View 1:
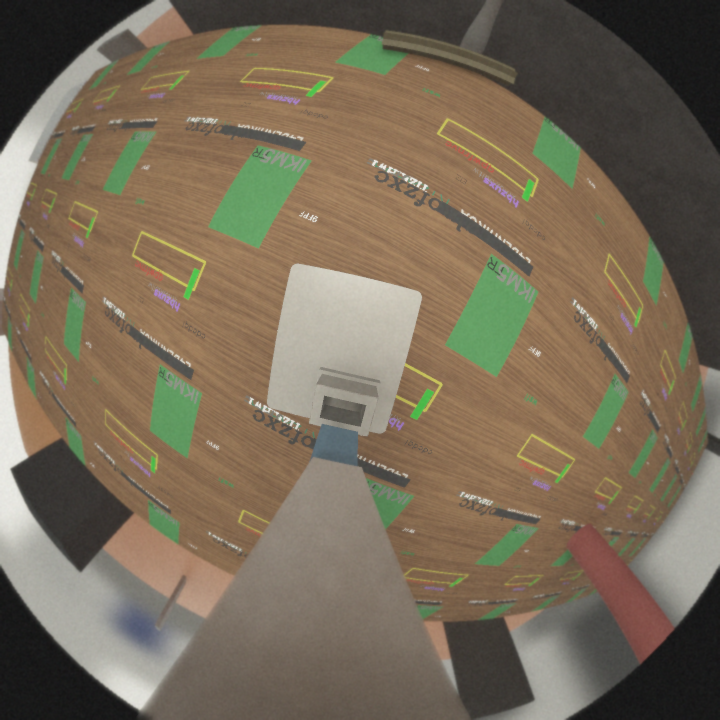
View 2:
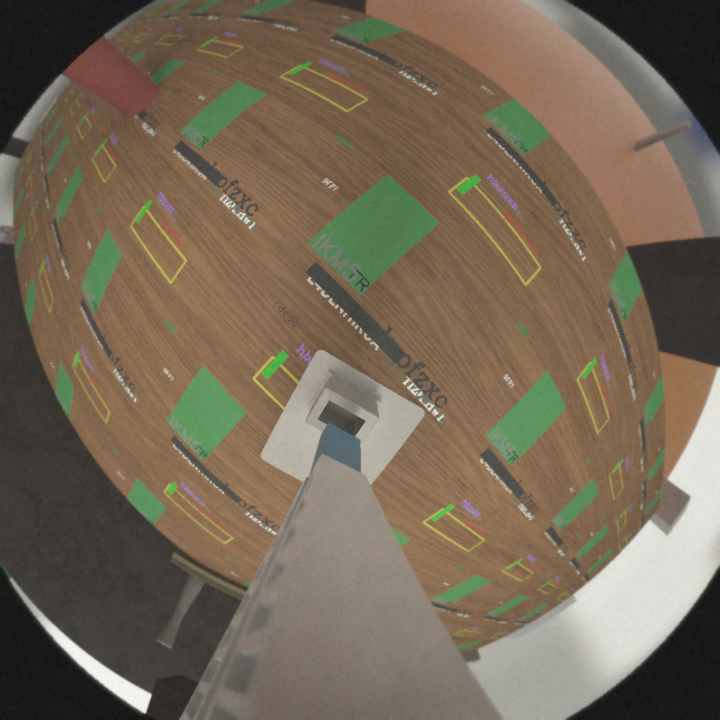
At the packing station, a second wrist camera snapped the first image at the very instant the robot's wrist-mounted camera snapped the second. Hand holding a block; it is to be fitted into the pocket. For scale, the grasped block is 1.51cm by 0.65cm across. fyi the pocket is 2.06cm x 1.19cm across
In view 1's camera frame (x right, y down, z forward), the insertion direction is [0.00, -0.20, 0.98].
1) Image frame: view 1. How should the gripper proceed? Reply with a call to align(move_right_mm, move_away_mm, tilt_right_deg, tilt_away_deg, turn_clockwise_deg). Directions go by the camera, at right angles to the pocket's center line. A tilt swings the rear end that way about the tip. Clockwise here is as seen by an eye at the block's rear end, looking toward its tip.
align(0.2, -1.8, 0, 0, 0)
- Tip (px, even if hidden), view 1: (338, 433)
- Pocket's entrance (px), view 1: (342, 411)
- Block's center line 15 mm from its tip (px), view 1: (335, 452)
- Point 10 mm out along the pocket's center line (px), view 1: (341, 420)
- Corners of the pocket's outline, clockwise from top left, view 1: (324, 395), (366, 405), (360, 426), (319, 417)
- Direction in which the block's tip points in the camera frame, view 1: [0.00, -0.21, 0.98]
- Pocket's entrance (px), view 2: (341, 420)
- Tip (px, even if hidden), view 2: (340, 436)
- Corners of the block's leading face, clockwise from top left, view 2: (329, 424), (357, 439), (351, 447), (324, 432)
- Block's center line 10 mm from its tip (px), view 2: (339, 448)
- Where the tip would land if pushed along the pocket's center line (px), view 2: (343, 417)
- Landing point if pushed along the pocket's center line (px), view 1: (341, 414)
